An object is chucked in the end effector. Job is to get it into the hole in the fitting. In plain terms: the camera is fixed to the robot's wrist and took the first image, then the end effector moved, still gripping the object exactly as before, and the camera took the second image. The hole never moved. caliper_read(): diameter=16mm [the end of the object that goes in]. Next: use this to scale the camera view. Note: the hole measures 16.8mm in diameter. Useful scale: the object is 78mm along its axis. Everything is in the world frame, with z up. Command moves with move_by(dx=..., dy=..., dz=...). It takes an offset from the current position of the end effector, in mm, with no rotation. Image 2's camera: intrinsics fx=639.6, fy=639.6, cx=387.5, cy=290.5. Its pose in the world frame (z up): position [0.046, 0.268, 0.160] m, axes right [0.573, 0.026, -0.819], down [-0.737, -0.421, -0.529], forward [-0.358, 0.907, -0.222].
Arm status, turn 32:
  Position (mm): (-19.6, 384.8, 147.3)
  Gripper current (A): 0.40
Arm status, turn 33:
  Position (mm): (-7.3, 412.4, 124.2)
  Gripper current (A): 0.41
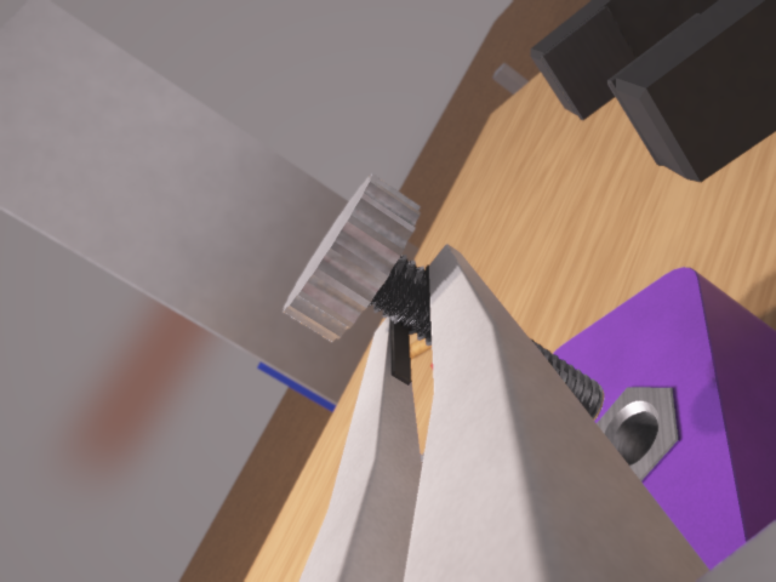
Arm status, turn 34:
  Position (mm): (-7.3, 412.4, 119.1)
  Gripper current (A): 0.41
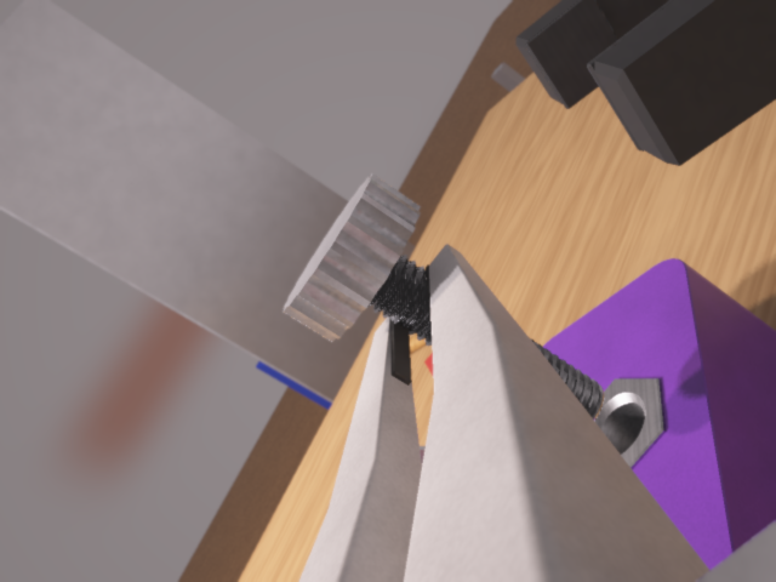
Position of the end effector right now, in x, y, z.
(-7.3, 412.4, 119.1)
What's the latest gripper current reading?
0.41 A
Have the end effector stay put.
move_by(dx=0.0, dy=0.0, dz=0.0)
